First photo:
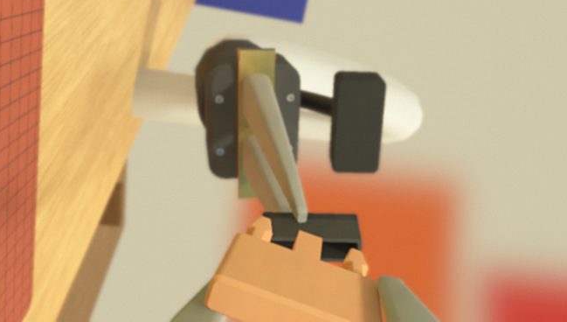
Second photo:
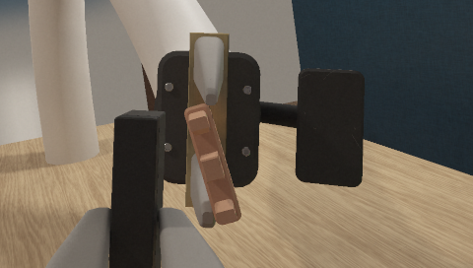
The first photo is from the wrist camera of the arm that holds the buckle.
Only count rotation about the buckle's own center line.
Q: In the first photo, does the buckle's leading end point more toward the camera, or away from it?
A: Away
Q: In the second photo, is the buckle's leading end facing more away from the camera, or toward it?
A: Toward
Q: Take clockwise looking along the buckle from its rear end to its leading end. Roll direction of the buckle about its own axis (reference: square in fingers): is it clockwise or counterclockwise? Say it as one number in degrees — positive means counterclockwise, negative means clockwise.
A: -18
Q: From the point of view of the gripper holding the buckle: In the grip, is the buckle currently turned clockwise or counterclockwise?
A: Clockwise
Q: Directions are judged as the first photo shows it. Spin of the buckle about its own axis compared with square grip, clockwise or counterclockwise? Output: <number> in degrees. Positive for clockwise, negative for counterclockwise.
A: 18
